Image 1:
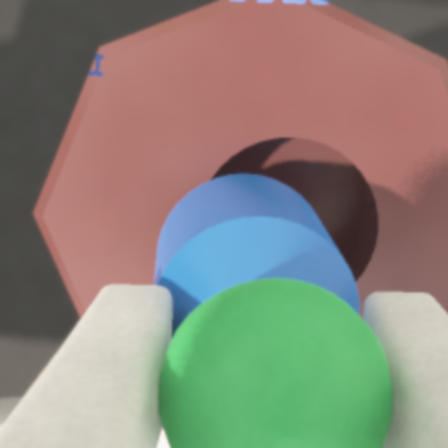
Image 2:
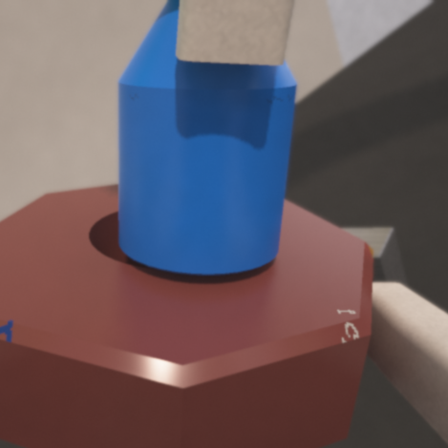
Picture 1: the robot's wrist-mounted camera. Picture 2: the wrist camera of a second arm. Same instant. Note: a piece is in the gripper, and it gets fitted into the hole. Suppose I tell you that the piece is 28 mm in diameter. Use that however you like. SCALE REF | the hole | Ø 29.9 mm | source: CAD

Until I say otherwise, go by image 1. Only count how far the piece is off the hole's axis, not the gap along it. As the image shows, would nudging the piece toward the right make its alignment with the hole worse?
No

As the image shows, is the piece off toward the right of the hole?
No

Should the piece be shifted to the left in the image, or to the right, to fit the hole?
It should be shifted to the right.

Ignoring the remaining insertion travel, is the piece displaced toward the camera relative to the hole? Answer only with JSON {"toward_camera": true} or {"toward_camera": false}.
{"toward_camera": false}

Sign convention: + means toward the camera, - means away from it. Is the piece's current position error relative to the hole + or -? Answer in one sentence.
The error is -.

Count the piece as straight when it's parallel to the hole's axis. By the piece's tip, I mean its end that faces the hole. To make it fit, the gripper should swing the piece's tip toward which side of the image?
Right

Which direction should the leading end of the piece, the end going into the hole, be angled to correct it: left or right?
right

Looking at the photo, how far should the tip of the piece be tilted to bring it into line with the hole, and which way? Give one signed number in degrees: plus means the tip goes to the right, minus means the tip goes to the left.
4°
